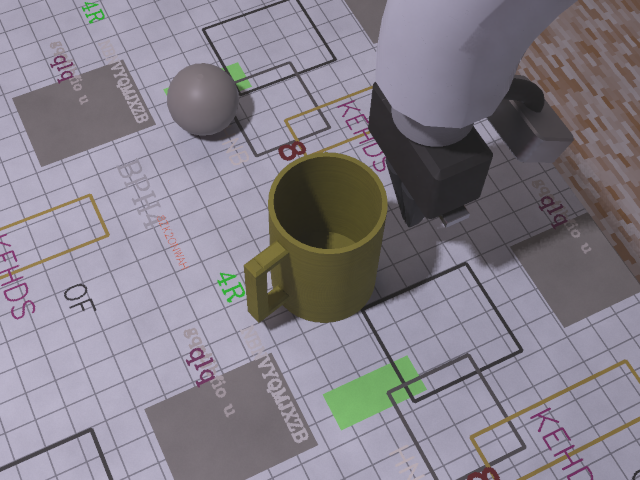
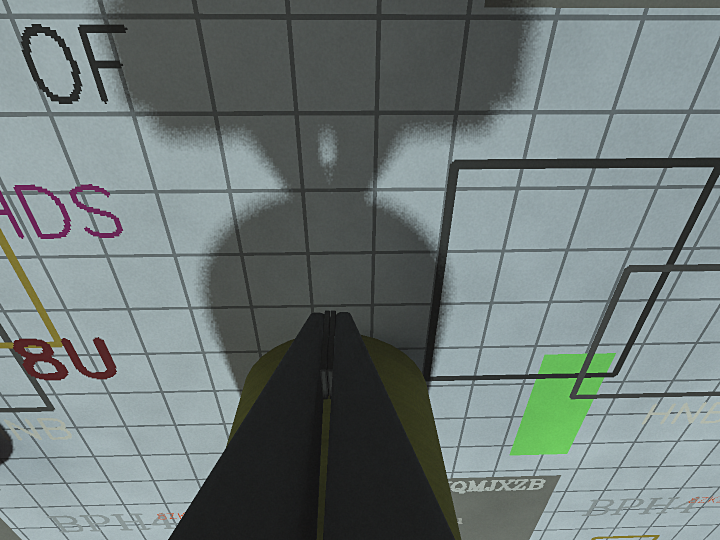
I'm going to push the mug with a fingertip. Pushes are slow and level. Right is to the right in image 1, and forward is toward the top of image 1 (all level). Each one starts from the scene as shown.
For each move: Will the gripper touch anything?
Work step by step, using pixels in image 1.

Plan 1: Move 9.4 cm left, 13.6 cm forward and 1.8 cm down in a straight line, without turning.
Path of the gripper's tip: (410, 220) to (283, 86)
Height above the table: 3.1 cm to 1.3 cm
Nothing is in the way.
Answer: No

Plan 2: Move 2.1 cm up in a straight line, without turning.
Path of the gripper's tip: (410, 220) to (413, 205)
Height above the table: 3.1 cm to 5.2 cm
Nothing is in the way.
Answer: No
